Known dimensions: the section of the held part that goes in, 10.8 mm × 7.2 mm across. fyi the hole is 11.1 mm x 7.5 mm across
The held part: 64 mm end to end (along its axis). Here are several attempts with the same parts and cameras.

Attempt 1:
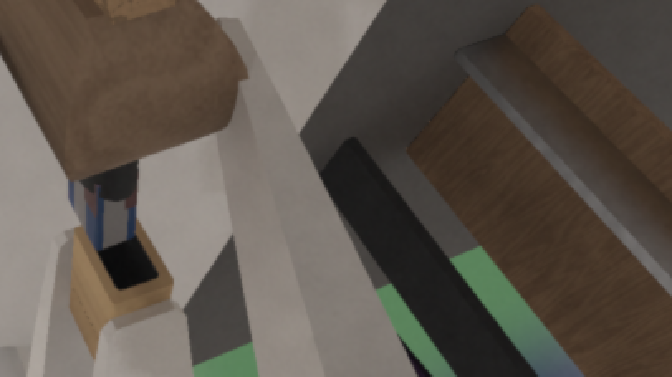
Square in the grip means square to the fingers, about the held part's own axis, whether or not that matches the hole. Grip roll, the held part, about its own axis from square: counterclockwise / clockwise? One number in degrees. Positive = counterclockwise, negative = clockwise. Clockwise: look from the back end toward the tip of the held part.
+24
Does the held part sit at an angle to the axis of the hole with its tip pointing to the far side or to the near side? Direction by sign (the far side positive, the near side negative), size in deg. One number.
+2
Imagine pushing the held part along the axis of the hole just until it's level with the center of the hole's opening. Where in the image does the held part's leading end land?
(97, 247)

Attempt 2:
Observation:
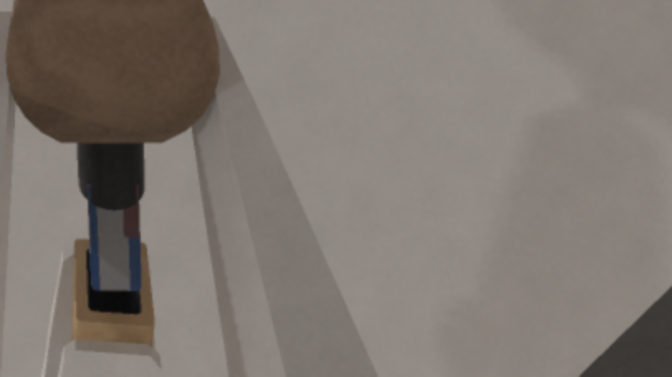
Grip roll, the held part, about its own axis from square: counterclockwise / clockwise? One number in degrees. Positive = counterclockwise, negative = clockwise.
0
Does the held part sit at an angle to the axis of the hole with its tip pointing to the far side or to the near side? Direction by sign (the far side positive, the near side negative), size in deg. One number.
-14
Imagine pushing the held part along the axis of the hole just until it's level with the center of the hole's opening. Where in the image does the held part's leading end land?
(113, 288)

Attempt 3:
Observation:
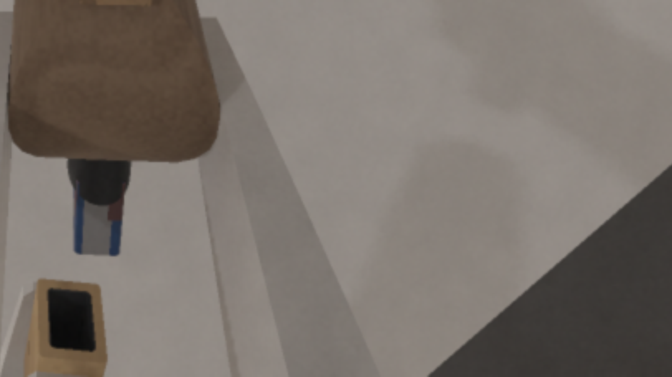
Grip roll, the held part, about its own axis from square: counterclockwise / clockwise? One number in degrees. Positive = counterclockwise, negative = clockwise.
+1
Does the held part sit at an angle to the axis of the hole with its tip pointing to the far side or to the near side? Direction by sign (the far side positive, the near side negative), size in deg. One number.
+4
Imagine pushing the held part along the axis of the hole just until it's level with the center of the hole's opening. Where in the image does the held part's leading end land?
(77, 312)

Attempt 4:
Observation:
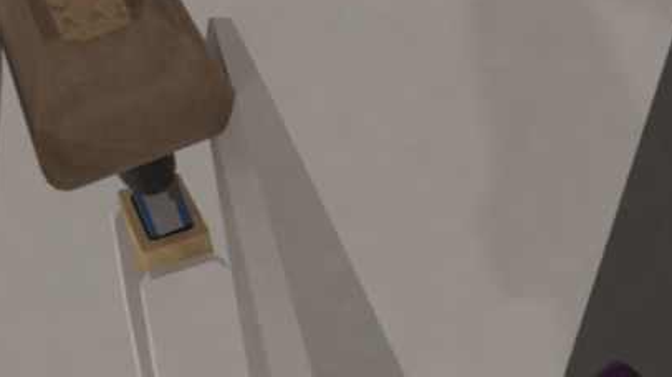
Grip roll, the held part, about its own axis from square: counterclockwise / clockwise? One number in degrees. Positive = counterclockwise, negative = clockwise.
+16
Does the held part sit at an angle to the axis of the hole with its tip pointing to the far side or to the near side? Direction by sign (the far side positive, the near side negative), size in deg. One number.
+15
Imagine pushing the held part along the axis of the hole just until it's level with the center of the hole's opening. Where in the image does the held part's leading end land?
(165, 220)

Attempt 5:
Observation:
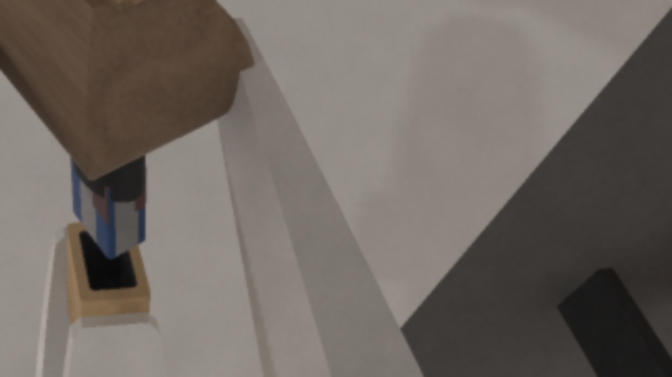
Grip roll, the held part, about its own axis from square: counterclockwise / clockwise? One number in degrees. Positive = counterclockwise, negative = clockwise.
+32
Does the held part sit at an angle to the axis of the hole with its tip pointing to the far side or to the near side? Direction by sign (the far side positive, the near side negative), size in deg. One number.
+1
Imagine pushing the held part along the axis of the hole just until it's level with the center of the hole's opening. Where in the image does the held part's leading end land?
(107, 258)

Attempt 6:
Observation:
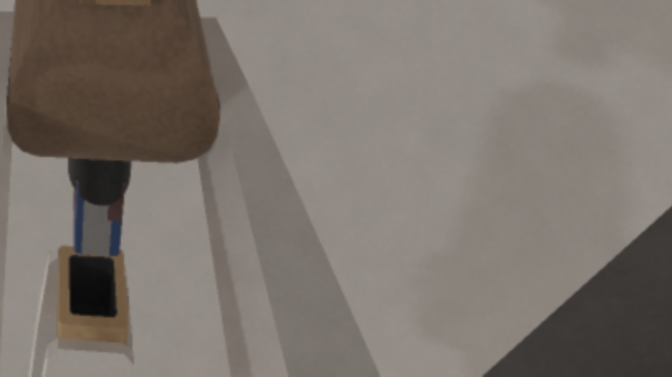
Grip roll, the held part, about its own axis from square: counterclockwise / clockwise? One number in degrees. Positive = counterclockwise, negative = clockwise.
0
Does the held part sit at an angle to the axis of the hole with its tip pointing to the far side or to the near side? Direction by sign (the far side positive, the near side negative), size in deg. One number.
0
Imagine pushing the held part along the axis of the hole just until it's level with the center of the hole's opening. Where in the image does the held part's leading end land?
(92, 285)

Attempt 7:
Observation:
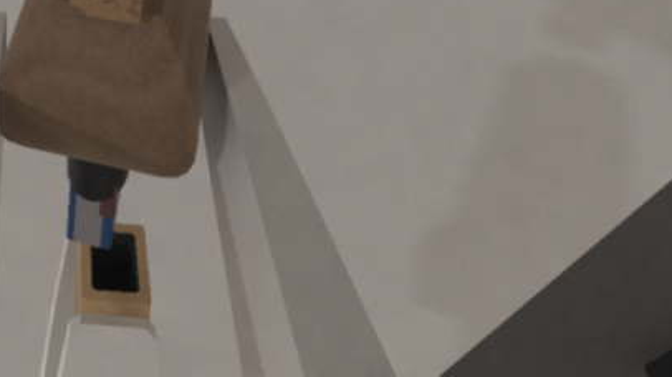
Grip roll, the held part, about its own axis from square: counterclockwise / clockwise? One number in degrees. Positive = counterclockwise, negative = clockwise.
-11
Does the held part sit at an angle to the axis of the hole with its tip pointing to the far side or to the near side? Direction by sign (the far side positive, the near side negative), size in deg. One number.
+2
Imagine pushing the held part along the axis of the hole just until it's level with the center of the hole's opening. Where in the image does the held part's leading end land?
(90, 258)

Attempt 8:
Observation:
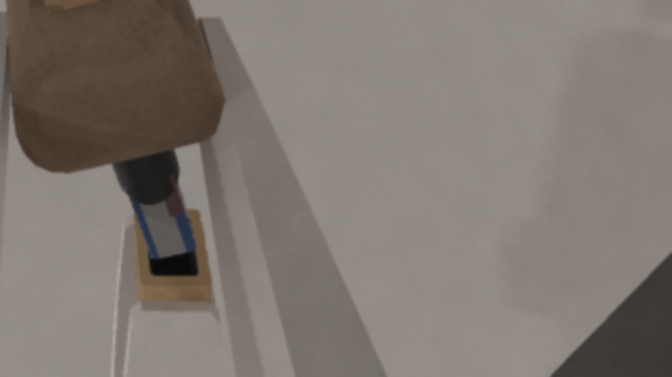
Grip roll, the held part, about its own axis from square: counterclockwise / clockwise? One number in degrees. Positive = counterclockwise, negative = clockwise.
+5
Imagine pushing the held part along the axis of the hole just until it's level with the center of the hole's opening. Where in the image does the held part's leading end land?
(168, 269)
